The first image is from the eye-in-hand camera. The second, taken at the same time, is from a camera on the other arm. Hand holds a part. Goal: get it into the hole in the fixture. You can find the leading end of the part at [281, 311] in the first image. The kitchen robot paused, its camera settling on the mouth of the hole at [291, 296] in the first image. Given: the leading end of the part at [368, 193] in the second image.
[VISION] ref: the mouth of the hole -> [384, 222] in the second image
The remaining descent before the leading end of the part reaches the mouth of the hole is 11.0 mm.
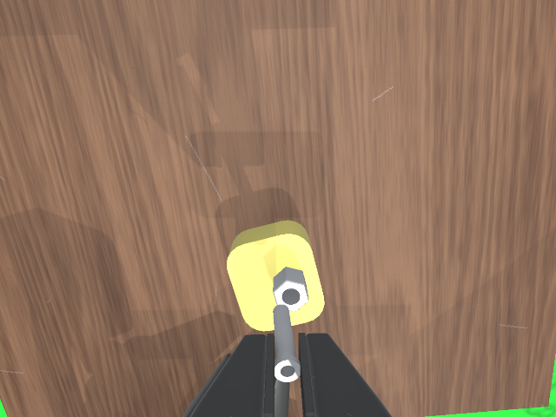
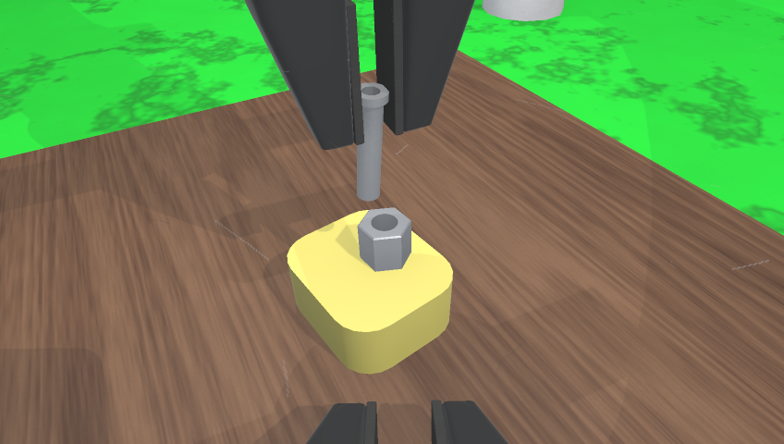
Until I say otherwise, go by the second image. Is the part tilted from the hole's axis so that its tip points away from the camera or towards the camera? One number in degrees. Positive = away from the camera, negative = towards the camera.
2
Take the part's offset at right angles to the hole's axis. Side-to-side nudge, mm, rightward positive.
4.1 mm
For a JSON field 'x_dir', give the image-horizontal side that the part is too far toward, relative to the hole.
left
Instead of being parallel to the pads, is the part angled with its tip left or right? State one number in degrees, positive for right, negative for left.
-3
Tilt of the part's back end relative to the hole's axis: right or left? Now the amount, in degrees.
4 degrees right
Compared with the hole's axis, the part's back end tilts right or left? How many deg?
4 degrees right
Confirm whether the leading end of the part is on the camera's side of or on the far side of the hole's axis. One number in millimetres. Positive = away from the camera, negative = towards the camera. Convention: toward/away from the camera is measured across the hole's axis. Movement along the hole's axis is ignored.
-1.1
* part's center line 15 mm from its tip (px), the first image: [284, 338]
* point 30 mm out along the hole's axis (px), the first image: [294, 344]
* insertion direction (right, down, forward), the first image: [0.00, -0.28, 0.96]
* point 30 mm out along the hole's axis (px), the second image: [380, 127]
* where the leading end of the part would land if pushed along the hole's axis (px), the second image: [370, 225]
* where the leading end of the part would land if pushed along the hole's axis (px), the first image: [280, 296]
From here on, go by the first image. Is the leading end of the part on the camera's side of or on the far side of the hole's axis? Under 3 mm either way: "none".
none
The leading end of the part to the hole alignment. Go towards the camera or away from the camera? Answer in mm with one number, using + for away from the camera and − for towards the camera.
0.5
